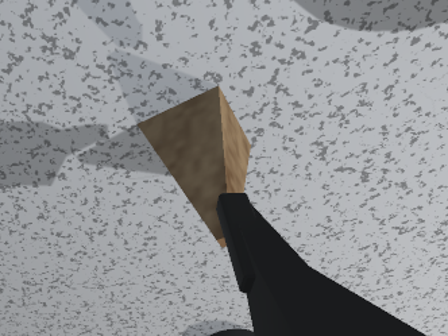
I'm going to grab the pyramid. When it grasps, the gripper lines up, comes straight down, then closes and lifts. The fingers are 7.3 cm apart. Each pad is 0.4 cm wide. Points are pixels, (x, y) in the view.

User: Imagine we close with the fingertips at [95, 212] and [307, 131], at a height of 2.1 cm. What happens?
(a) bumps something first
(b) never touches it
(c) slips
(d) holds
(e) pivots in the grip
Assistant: d
